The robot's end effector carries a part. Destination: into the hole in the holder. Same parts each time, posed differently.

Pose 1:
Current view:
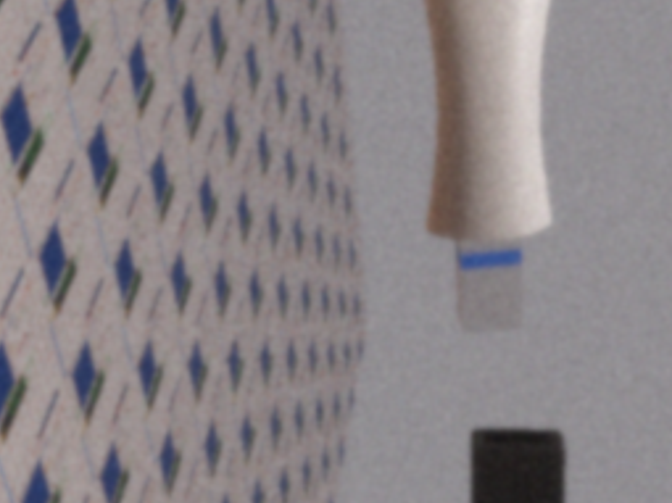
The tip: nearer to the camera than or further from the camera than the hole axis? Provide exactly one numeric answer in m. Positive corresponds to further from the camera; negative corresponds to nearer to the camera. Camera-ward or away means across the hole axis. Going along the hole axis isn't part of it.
-0.0035
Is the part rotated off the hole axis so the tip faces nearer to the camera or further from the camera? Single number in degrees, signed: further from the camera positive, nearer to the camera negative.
17

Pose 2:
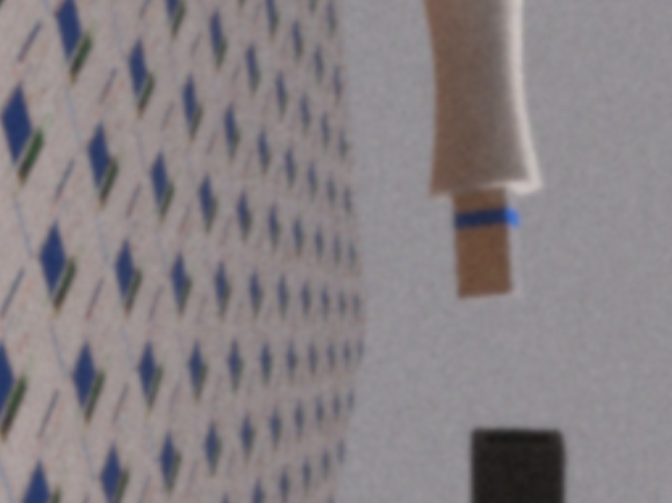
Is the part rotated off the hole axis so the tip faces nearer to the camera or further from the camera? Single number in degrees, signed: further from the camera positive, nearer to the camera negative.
-20

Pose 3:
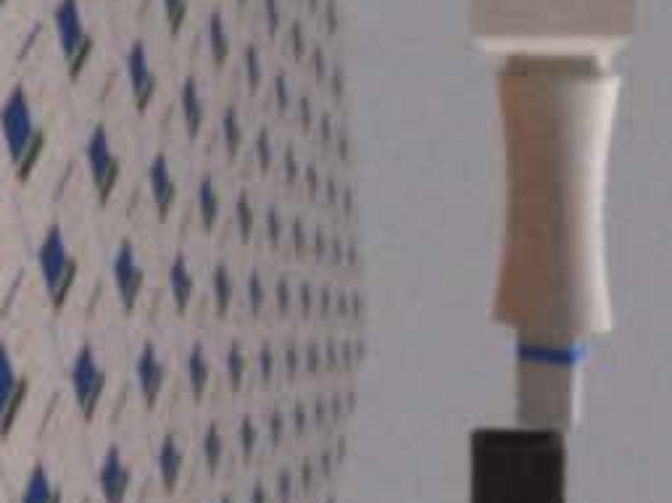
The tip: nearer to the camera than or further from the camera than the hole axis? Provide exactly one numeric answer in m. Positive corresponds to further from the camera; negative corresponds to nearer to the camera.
-0.0014
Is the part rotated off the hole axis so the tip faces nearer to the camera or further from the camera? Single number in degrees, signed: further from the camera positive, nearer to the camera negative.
8
